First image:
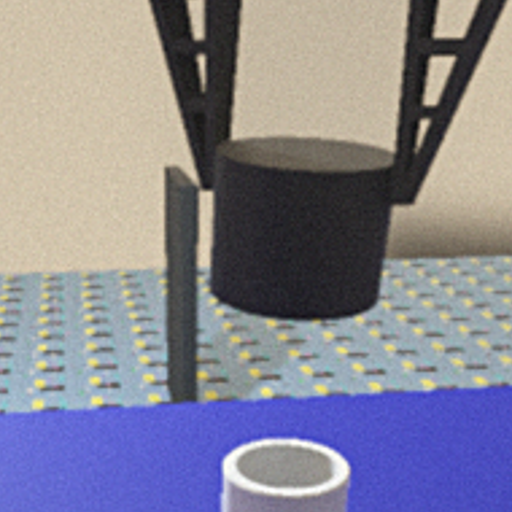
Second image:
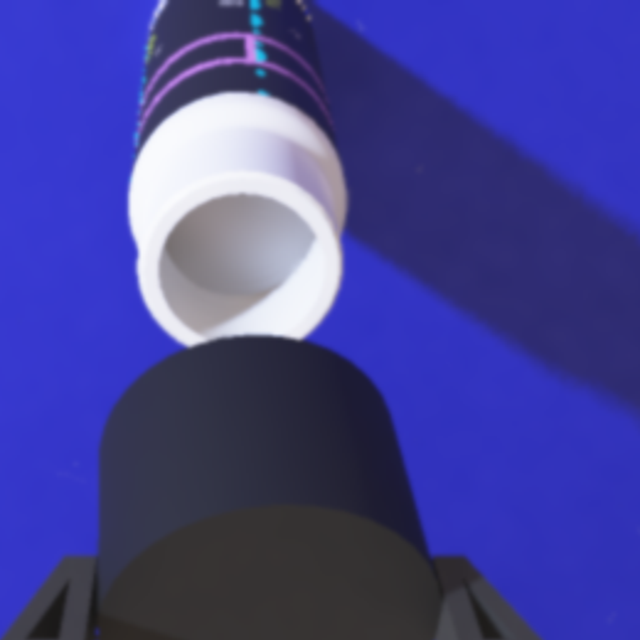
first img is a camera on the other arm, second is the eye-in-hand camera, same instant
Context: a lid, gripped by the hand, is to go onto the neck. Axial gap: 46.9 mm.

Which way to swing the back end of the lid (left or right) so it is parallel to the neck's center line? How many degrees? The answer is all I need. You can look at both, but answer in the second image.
3° left

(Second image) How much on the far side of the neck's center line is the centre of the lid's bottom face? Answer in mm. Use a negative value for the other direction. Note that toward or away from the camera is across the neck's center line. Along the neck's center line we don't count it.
2

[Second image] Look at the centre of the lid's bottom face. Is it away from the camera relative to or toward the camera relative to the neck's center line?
away

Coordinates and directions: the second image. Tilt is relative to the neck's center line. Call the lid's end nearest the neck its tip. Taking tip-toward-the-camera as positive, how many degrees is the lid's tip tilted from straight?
3 degrees

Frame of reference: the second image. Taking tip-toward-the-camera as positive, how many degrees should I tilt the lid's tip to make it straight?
-3 degrees
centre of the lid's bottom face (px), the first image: (292, 292)
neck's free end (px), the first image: (286, 465)
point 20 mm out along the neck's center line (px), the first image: (290, 395)
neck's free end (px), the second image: (240, 272)
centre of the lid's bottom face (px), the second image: (246, 458)
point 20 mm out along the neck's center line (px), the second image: (243, 338)
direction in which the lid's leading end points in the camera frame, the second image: [-0.06, -0.73, 0.68]
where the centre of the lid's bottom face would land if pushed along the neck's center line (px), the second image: (239, 284)
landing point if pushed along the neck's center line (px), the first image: (282, 468)
